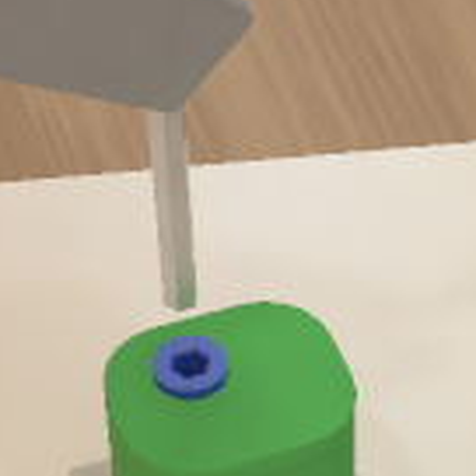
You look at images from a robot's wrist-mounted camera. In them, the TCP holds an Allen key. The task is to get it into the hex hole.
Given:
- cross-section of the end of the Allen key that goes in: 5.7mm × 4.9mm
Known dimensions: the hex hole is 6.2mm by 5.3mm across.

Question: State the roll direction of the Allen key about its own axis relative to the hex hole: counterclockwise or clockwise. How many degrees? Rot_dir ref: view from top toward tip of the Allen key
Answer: Unclear from this view: probably between 23° clockwise and 9° counterclockwise. I'd look again from closer, or from another side.
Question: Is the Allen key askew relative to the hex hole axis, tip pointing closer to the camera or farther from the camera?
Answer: closer
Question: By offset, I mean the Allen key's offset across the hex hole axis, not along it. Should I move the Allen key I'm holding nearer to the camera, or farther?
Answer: I should move it nearer.
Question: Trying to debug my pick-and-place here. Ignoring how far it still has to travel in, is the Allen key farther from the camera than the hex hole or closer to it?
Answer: Farther
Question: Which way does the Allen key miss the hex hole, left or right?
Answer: left
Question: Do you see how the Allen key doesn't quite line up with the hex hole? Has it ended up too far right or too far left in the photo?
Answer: It's ended up too far left.
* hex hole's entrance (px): (189, 362)
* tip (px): (180, 301)
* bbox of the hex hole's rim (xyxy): [172, 349, 207, 376]
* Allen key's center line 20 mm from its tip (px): (173, 203)
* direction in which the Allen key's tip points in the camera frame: [0.02, 0.64, 0.76]
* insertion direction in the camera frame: [0.01, 0.61, 0.79]
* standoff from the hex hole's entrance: 11.4 mm
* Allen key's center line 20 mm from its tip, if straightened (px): (175, 206)
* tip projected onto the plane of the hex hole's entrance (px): (183, 351)
